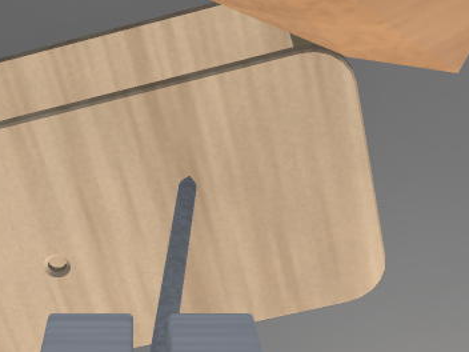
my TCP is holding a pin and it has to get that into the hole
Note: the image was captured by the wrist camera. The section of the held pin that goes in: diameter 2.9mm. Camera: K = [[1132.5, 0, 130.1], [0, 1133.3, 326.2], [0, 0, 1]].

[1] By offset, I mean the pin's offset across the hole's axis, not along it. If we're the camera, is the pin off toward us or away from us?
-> toward us

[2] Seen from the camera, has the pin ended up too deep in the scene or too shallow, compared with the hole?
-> Too shallow

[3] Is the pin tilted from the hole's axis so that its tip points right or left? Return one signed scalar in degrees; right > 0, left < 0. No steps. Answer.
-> 6

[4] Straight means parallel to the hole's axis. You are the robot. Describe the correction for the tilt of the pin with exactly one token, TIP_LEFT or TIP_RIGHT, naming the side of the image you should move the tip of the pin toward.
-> TIP_LEFT

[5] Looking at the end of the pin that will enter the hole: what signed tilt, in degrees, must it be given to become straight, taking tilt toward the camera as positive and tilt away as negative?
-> 7°

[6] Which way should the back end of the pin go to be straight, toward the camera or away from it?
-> Away from the camera, by 7°.
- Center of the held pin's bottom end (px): (189, 177)
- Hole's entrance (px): (57, 266)
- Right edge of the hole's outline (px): (66, 266)
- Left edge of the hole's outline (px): (47, 266)
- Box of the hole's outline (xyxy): [47, 258, 66, 274]
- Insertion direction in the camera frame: [0.00, -0.59, 0.81]
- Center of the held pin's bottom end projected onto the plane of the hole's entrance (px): (188, 170)
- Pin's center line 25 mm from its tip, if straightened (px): (196, 259)
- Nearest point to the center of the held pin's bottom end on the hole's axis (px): (56, 272)
